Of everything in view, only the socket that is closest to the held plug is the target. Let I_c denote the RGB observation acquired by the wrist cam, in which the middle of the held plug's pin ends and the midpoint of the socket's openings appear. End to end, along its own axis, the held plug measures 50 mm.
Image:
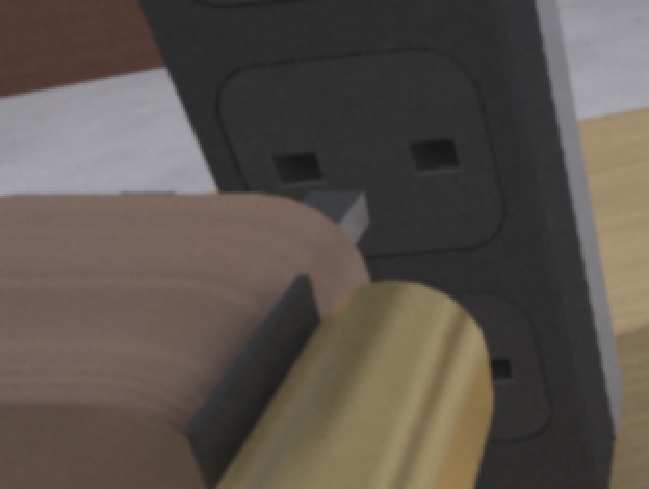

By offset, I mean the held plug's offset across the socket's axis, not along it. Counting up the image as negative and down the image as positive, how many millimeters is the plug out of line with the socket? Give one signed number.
-8 mm
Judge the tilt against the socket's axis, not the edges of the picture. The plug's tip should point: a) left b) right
b
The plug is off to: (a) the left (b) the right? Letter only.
a
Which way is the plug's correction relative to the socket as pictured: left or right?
Right
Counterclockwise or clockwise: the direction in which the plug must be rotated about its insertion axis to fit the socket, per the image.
counterclockwise
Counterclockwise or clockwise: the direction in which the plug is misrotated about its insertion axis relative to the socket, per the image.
clockwise
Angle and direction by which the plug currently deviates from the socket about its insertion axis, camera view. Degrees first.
6.4° clockwise
